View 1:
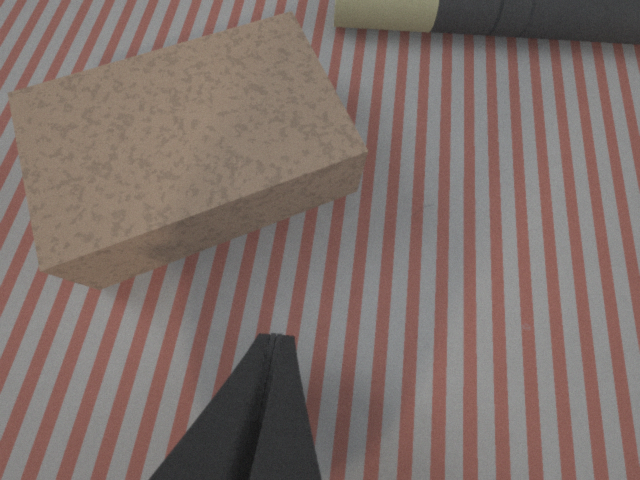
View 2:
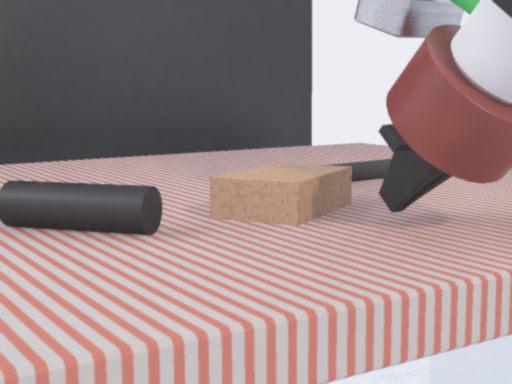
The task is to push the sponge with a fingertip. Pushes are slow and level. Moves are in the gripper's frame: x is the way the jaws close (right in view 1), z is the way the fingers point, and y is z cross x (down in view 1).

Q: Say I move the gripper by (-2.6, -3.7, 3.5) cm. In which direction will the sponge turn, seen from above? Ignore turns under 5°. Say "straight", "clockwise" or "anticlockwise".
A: straight

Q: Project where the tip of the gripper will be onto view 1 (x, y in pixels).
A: (214, 183)

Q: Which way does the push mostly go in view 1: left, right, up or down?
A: up

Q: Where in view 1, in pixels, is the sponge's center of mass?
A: (198, 146)
